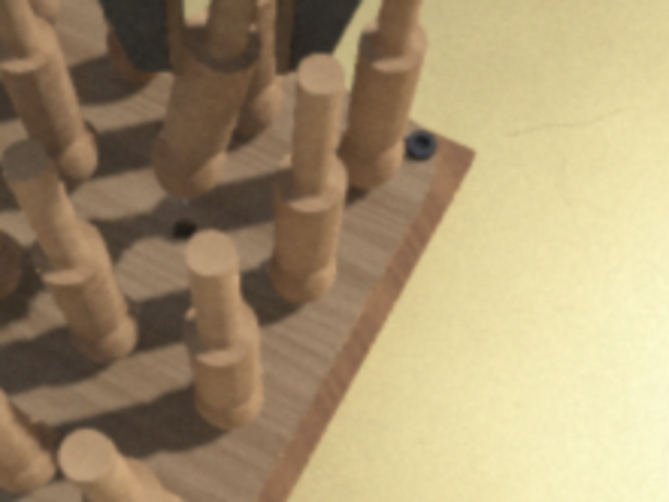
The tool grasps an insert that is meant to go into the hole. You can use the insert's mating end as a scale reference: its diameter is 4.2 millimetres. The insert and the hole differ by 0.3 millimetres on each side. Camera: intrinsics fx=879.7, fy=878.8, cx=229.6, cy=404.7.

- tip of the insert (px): (176, 197)
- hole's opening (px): (184, 229)
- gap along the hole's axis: 12.1 mm
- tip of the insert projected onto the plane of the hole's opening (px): (182, 227)

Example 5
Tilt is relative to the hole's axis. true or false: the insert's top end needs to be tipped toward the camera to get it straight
false

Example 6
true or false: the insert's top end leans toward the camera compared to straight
true

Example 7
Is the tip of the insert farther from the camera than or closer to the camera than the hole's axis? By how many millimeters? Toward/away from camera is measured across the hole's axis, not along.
farther, 0.5 mm

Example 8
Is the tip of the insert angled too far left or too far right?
Too far left

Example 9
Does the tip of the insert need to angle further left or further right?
Further right
